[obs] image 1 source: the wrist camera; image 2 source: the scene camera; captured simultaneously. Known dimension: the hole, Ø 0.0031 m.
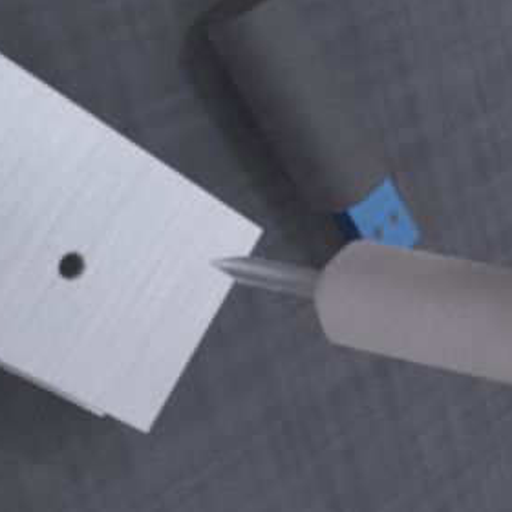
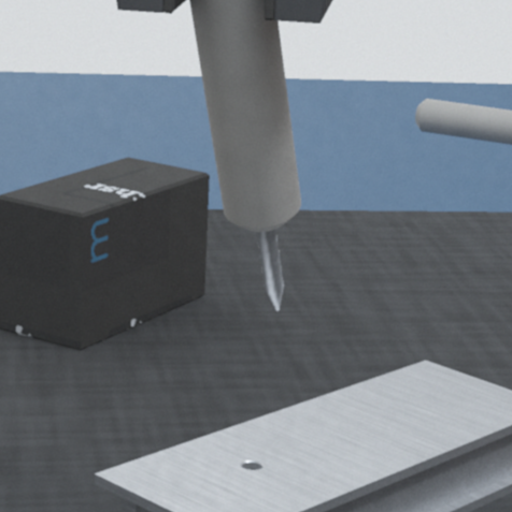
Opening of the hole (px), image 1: [72, 266]
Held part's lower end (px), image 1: [210, 261]
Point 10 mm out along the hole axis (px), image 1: [116, 275]
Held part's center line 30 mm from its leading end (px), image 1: [462, 315]
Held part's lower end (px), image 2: [277, 309]
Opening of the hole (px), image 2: [252, 465]
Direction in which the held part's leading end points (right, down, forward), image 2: [0.10, 0.79, 0.61]
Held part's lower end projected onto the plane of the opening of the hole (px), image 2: [268, 473]
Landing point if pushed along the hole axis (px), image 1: [93, 239]

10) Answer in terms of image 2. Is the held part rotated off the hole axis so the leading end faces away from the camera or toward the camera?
Away

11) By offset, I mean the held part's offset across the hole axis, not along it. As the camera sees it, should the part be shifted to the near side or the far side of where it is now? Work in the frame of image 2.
the far side

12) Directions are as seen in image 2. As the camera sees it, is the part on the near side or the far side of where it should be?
the near side

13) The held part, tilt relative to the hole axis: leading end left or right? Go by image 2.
Right

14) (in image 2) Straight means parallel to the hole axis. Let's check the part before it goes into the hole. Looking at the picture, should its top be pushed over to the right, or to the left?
Right

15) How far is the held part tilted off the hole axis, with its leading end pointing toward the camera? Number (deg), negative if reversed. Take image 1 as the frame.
+21

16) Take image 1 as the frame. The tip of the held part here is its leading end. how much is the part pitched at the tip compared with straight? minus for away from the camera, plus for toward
+21°
